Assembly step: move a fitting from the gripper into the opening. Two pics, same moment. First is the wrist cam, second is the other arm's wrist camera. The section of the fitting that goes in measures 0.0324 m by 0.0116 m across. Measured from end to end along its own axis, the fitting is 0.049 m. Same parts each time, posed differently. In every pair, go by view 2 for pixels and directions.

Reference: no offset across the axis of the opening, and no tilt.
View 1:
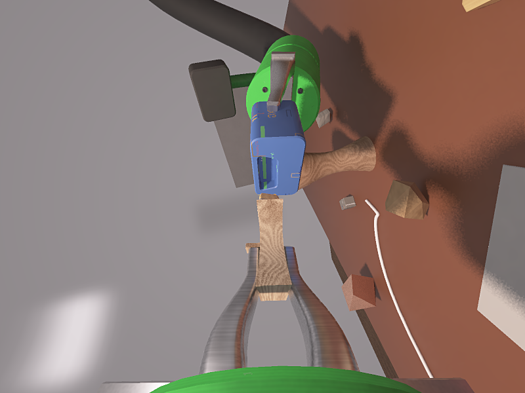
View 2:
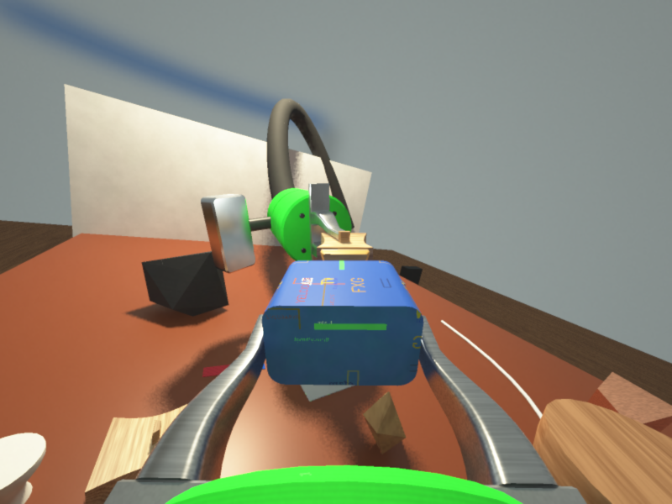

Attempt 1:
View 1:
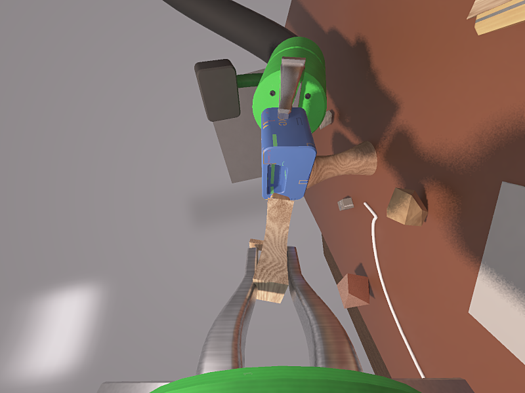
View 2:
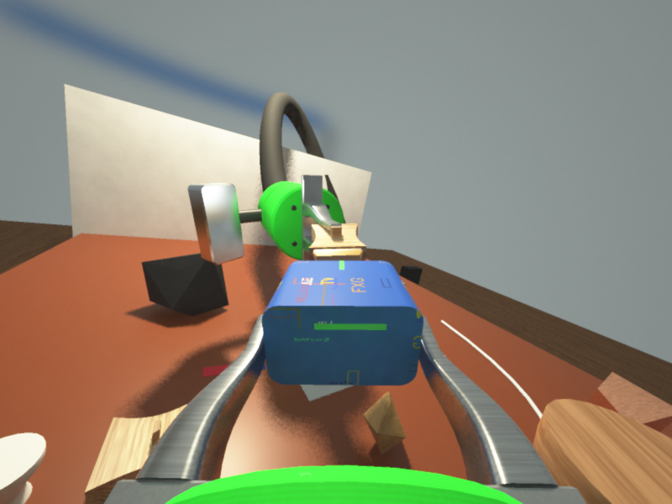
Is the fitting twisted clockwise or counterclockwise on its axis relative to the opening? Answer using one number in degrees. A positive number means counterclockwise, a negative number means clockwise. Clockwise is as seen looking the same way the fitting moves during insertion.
-1
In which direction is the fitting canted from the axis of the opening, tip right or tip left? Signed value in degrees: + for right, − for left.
3
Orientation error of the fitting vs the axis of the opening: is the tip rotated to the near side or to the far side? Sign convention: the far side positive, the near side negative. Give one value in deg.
10
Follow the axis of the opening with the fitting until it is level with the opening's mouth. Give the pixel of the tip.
(338, 279)

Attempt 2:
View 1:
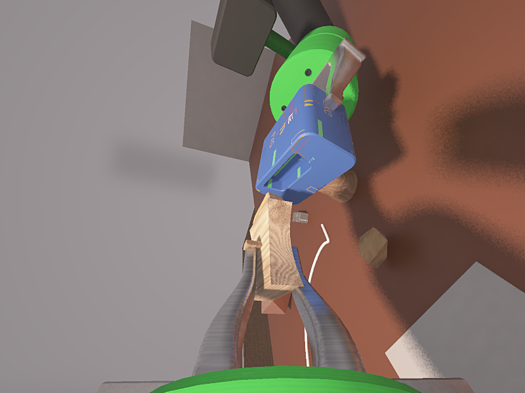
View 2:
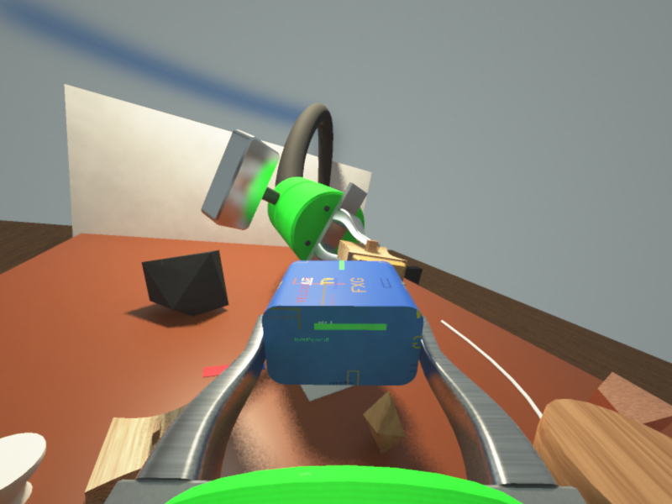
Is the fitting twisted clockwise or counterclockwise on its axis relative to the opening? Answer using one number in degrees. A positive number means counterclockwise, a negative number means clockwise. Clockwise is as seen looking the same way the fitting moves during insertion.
11
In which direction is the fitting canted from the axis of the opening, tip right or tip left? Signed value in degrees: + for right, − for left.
8
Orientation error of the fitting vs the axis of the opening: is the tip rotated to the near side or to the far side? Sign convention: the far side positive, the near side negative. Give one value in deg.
-4
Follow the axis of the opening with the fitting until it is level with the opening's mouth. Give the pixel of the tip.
(383, 279)
